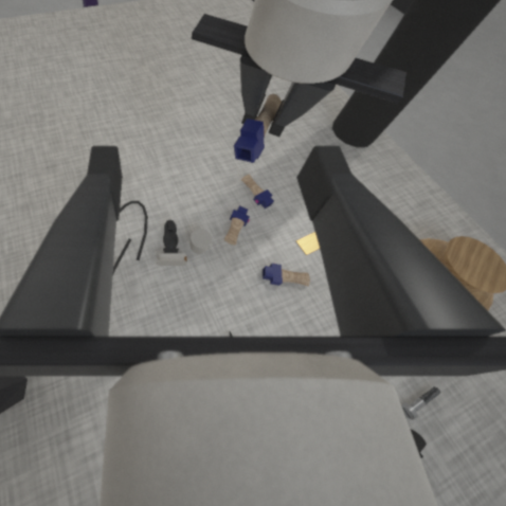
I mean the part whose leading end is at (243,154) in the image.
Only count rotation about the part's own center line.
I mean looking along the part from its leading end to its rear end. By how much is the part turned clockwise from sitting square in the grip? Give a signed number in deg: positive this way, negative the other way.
-19
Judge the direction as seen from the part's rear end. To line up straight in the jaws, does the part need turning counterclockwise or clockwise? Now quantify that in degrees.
Counterclockwise, 19°
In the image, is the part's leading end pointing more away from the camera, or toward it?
Toward
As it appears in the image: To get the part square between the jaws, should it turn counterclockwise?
No
